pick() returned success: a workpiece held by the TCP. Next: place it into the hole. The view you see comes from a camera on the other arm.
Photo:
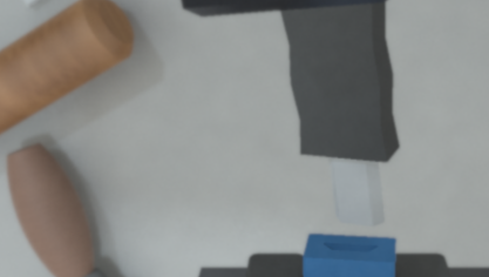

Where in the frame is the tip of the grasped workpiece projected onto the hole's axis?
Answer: (350, 217)
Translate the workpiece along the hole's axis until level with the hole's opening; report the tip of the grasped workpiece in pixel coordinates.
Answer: (357, 251)
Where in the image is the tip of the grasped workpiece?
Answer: (358, 221)
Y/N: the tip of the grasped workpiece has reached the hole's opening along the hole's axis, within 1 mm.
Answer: no
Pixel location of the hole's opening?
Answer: (350, 247)
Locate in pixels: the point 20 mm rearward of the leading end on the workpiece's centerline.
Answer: (335, 25)
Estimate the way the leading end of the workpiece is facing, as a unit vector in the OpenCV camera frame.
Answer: [0.12, 0.92, 0.38]
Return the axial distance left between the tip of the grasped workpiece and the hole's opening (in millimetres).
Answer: 3.4 mm
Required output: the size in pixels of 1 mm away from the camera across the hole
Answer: 5.1
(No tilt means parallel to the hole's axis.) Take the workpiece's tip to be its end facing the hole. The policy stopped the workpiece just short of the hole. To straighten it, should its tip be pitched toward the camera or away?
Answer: Its tip should be pitched toward the camera.
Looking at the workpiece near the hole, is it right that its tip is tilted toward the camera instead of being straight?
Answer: No
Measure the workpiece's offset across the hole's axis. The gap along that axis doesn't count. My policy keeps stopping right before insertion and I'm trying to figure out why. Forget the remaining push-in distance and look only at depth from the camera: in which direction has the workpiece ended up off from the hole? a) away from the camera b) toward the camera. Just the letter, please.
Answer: b
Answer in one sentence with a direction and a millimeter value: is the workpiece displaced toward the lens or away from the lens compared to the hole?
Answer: It is displaced 0.8 mm toward the lens.
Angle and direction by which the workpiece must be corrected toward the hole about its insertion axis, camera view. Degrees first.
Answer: 19° counterclockwise
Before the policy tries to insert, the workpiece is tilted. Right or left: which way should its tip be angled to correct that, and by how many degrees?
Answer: Left, 6 degrees
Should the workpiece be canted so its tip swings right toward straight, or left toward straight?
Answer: Left
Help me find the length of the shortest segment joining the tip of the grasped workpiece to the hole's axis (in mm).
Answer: 1.1 mm
